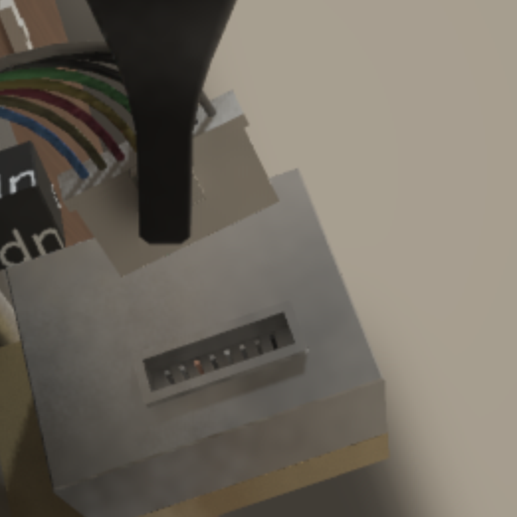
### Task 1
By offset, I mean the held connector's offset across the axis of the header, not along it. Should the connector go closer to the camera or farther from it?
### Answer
Closer
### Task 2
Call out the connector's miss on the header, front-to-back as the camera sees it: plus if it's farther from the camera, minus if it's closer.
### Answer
+4.6 mm
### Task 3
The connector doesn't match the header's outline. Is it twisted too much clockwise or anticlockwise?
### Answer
anticlockwise
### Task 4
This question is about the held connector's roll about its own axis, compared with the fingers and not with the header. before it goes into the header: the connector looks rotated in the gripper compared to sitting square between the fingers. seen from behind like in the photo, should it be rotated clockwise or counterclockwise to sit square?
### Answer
clockwise
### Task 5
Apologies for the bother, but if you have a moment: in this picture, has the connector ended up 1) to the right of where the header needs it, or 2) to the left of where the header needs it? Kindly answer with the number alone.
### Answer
1
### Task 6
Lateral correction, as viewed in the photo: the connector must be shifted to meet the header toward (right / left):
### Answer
Left
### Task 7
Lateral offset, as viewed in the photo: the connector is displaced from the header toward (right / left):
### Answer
Right
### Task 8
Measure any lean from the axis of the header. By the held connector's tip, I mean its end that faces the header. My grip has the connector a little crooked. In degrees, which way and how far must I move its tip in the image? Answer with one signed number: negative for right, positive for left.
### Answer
6°
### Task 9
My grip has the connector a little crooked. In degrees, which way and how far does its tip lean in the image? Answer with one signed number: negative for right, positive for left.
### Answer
-6°
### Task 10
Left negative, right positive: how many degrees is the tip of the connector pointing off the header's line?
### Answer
6°
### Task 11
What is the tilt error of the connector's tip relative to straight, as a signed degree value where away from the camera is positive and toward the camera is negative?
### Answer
-21°
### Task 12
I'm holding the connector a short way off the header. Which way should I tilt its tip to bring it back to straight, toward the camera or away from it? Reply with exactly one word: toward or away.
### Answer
away
